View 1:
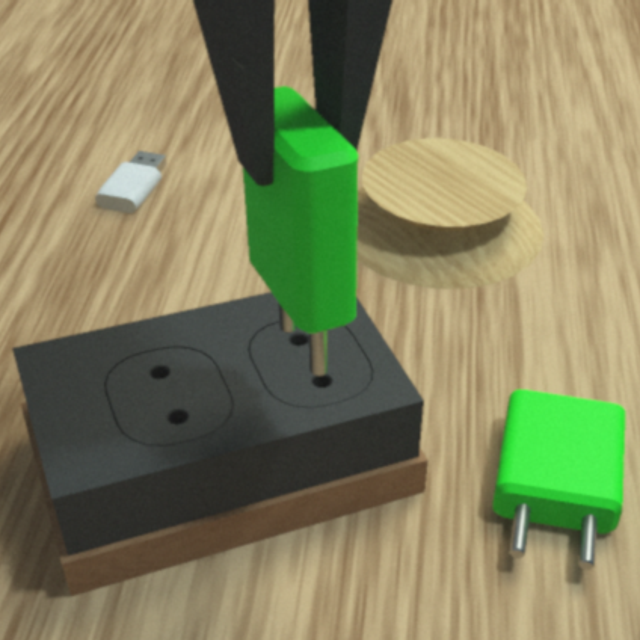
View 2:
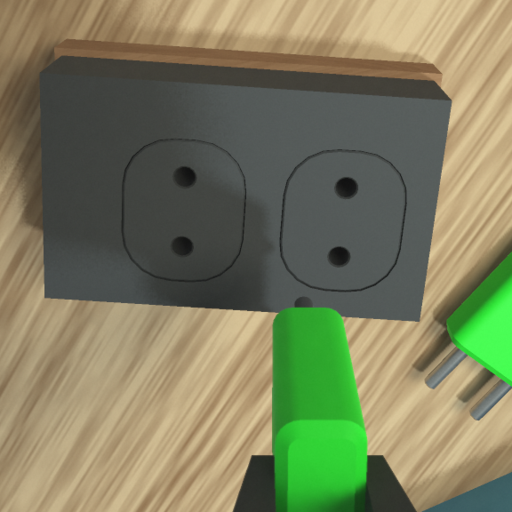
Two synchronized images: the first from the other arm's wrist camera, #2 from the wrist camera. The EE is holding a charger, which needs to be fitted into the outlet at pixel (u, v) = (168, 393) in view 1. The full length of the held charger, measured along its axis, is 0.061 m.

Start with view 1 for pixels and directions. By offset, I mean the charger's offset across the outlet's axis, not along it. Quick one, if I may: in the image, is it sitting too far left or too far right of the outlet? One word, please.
right
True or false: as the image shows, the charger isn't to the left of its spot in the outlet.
True
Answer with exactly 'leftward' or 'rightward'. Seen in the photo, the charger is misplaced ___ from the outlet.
rightward
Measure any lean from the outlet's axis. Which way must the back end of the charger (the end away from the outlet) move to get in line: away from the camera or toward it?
Toward it
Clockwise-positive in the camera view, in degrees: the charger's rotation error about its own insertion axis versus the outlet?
-4°
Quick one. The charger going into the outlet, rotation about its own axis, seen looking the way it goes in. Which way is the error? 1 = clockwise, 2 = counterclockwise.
2
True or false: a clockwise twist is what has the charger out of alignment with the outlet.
False
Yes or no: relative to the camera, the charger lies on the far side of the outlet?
No
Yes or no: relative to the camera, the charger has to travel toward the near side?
No
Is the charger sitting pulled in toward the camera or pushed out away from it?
Pulled in toward the camera, 13 mm.
